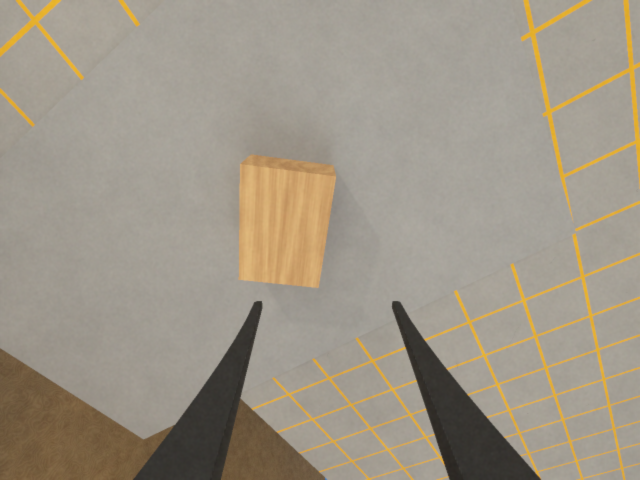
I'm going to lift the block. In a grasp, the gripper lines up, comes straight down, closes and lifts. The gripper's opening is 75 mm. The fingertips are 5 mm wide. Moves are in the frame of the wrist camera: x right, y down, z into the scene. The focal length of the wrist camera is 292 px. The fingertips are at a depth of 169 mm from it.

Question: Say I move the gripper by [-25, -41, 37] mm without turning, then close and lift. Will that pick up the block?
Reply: Yes

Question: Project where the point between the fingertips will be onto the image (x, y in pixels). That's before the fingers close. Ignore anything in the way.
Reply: [290, 233]

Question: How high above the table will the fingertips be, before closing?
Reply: 15 mm
